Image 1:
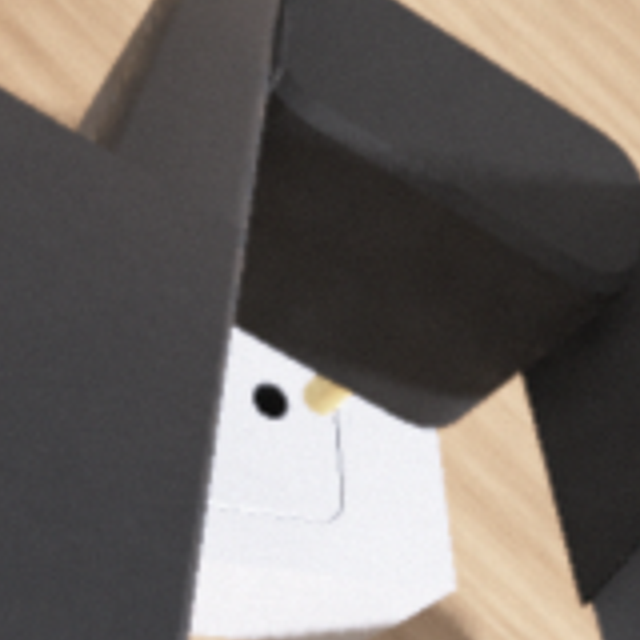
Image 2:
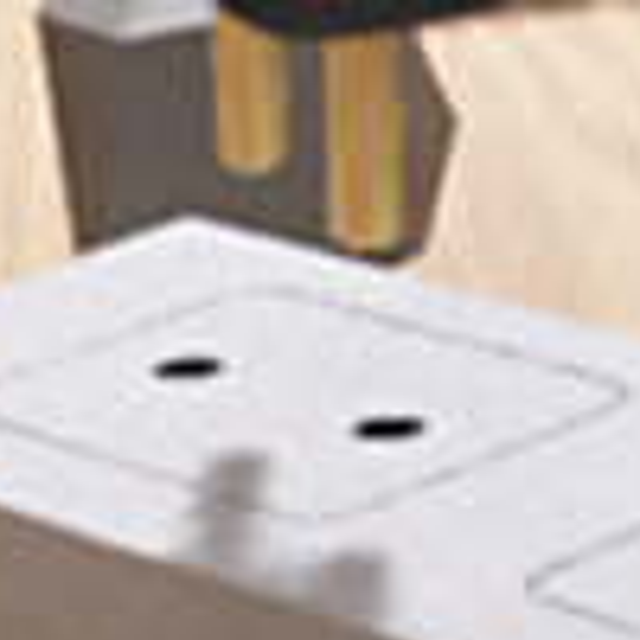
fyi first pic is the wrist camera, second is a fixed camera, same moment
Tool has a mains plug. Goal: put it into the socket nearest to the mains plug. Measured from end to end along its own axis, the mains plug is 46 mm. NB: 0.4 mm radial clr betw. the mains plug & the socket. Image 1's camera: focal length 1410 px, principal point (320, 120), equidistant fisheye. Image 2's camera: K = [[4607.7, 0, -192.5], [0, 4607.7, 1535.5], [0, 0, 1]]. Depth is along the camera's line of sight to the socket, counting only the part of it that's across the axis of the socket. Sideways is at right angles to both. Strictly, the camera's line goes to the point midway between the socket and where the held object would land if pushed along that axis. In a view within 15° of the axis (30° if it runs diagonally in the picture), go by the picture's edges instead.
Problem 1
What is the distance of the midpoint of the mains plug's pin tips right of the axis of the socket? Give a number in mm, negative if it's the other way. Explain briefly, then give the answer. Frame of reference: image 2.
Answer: Tip at (308, 200), socket at (286, 397)
Gap along the axis ≈ 12.5 mm
Pushed straight in, it lands at (315, 388)
Its miss has a component of 29.4 px right
Scale that way ≈ 15.29 px/mm
Offset = 29.4 / 15.29 = 1.9 mm
=> 1.9
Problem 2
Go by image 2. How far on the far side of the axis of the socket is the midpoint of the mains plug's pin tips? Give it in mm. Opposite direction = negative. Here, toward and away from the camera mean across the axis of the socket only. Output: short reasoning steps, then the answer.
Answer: Image 2: tip at (308, 200), socket at (286, 397)
Image 1: tip at (243, 358), socket at (197, 387)
Let g be the gap along the axis, d the offset away from image 2's camera, and s the offset to the right in image 2
s ≈ 1.9 mm
In image 2 it looks 12.3 mm out along the axis: 0.94 g + 0.34 d = 12.3
In image 1 it looks 1.3 mm across the axis (right is positive): 1.0 d - 0.07 s = 1.3
Solving: g = 12.6 mm, d = 1.4 mm
=> 1.4
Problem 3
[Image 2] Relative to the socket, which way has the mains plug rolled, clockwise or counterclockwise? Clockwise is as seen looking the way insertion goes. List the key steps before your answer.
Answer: Across its tip, its midline runs from (278, 206) to (338, 194)
Matched to the socket, that would run from (285, 208) to (332, 191)
So it's rolled about 21° clockwise
=> Clockwise
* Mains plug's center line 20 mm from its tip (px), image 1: (331, 268)
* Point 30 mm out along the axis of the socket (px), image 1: (319, 260)
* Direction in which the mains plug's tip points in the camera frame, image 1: [-0.47, 0.57, 0.68]
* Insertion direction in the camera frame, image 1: [-0.47, 0.57, 0.68]
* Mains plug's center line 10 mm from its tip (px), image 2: (302, 43)
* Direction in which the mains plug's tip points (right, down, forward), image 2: [0.10, 0.83, 0.55]
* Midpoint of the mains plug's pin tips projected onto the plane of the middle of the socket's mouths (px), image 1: (196, 406)
